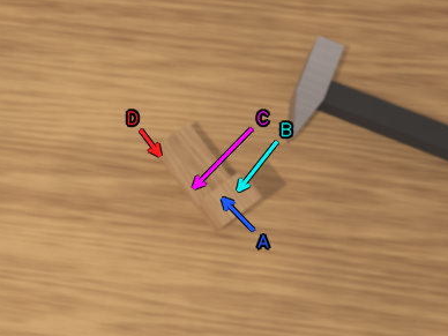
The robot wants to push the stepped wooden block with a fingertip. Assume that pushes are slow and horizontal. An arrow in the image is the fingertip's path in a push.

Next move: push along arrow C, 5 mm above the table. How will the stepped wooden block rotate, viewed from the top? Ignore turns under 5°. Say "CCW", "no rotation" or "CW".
CCW
